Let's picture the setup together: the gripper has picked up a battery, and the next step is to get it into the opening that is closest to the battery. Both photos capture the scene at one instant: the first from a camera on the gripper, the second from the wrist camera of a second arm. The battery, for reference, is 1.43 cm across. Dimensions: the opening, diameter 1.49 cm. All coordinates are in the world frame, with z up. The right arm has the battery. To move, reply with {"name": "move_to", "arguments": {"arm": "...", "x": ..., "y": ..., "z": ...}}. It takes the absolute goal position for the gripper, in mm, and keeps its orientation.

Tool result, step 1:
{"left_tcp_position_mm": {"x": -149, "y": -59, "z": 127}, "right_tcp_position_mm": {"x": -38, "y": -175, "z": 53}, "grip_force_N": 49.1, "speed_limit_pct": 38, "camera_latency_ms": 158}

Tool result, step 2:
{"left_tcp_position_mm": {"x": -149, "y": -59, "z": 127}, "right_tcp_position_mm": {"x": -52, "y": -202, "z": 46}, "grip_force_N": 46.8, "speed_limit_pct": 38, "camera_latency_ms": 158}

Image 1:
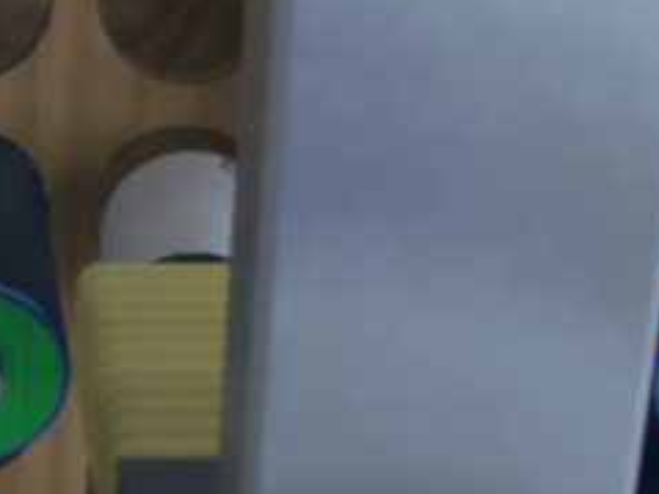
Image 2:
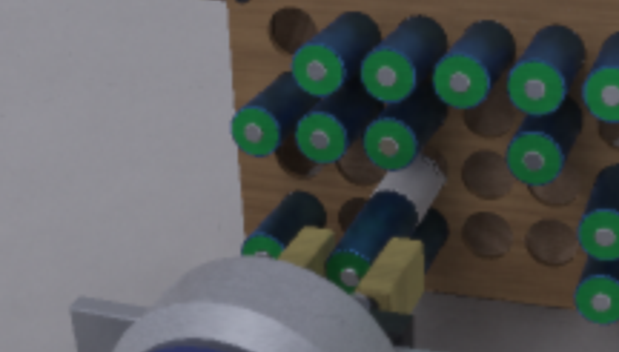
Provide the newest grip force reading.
46.8 N
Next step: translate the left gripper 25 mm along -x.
{"name": "move_to", "arguments": {"arm": "left", "x": -174, "y": -59, "z": 127}}
